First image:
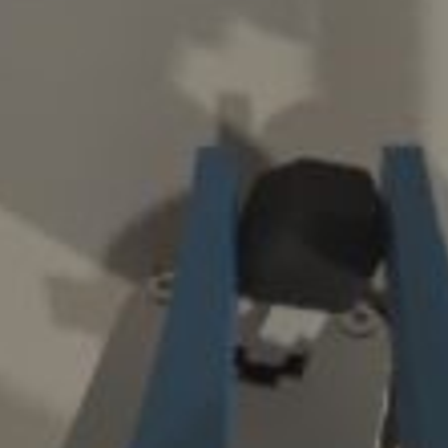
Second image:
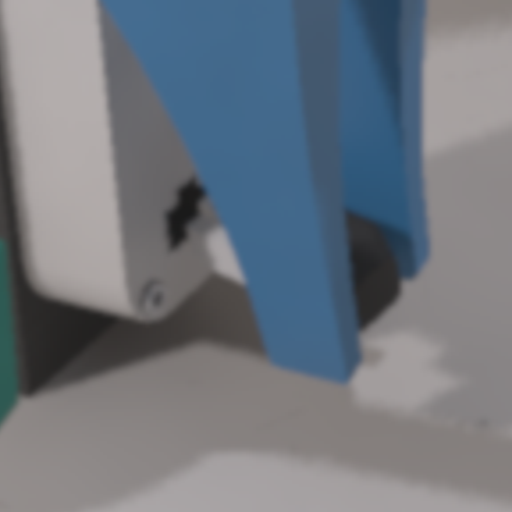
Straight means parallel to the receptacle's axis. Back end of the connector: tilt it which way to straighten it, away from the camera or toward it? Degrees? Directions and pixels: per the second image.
Away from the camera, 12°

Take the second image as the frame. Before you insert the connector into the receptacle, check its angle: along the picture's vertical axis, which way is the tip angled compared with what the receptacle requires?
Up

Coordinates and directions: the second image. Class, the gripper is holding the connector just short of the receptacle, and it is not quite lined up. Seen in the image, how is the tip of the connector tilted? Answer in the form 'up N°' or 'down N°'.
up 9°

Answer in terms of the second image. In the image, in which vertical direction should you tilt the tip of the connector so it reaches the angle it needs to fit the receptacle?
Down

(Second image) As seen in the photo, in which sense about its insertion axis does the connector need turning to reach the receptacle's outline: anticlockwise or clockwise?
clockwise

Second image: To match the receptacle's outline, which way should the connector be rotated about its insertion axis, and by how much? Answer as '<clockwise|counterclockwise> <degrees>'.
clockwise 12

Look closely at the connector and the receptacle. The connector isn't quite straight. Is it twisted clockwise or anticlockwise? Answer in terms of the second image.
anticlockwise
